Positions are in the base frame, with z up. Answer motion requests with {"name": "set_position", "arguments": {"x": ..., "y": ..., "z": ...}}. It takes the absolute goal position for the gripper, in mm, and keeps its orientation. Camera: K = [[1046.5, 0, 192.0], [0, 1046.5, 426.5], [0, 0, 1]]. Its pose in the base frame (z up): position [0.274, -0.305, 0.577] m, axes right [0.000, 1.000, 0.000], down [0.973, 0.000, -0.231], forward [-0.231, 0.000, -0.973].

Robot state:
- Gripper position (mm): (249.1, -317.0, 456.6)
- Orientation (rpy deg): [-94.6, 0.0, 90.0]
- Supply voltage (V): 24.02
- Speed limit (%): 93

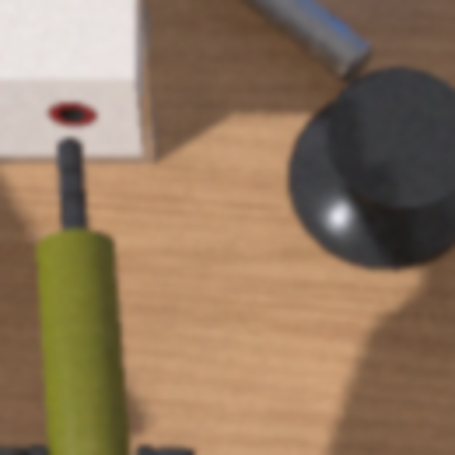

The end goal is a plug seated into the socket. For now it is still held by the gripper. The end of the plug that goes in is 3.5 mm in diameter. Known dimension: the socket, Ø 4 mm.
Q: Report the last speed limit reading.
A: 93%

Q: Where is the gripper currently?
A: (249.1, -317.0, 456.6)
